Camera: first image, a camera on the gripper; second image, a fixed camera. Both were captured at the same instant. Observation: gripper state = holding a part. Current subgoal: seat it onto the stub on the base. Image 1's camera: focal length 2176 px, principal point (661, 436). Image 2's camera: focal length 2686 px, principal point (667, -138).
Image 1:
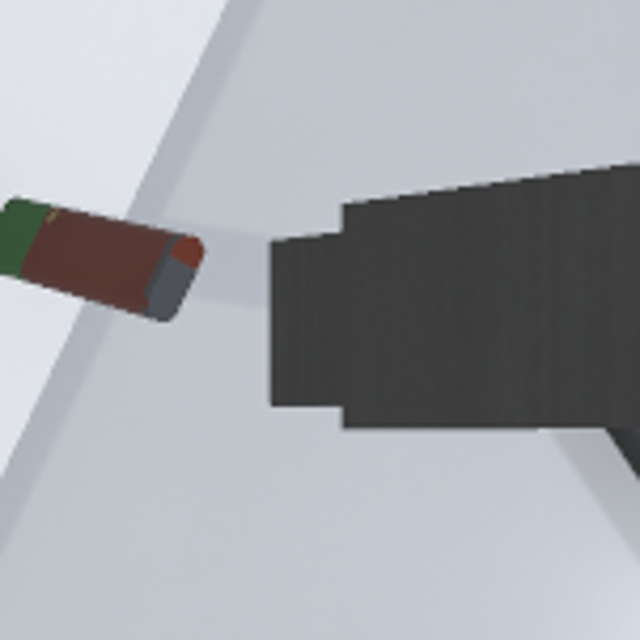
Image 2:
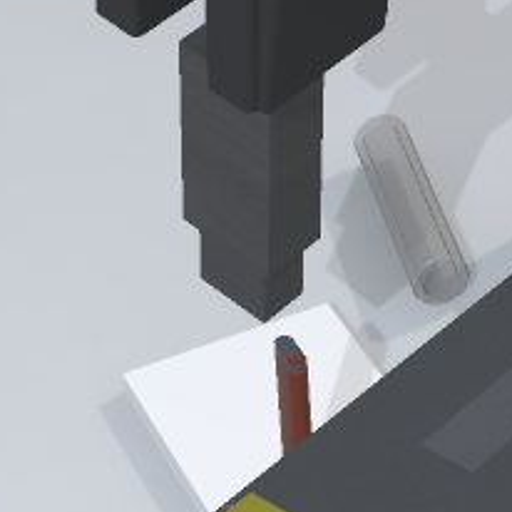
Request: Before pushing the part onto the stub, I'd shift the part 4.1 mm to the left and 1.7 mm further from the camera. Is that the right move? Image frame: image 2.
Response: Not yet. That move goes the wrong way. Swing the part's tail end 3° to the left and 10° further from the camera, pivoting on its leading end. Turn it 22° clockwise, as seen from its tail end. Move the part 4.1 mm to the right and 1.7 mm further from the camera. Then guide it straight on.
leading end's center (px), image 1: (310, 325)
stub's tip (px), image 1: (176, 278)
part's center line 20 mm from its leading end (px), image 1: (496, 312)
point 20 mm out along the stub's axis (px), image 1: (313, 314)
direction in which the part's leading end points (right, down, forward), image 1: [-0.67, 0.00, 0.74]
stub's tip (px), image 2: (290, 350)
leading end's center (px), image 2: (251, 285)
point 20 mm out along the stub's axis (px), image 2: (281, 221)
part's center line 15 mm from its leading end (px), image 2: (251, 200)
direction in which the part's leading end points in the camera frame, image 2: [-0.10, 0.77, 0.64]
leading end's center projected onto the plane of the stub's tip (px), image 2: (257, 363)
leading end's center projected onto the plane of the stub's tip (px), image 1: (229, 303)
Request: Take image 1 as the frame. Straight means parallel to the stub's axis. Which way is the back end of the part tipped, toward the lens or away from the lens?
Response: Away from the lens
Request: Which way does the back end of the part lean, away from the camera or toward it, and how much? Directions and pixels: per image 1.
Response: Away from the camera, 3 degrees.
